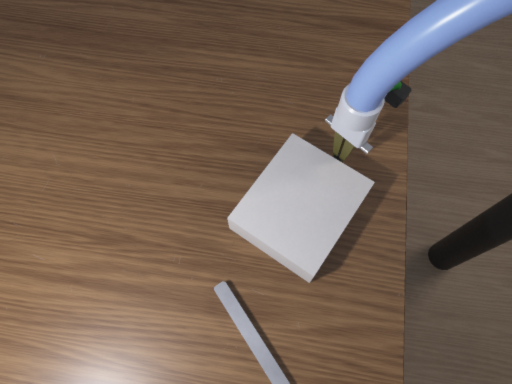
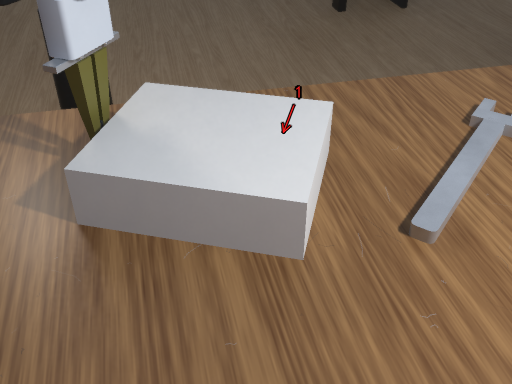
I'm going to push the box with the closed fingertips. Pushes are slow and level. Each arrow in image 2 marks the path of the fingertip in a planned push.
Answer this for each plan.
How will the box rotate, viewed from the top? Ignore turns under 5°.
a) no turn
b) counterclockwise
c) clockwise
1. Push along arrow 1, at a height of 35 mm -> c
